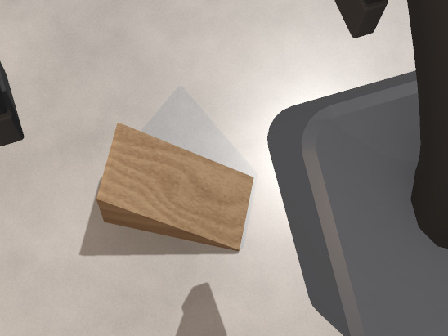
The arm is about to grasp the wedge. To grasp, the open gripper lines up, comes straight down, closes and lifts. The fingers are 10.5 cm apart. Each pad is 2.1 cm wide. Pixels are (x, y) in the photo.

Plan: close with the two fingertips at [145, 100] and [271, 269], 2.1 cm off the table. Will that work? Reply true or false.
false
